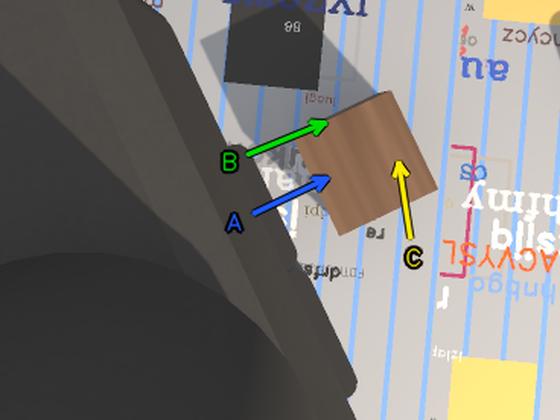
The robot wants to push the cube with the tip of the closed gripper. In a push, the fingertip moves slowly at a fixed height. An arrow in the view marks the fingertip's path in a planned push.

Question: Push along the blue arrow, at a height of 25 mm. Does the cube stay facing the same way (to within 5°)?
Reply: Yes.
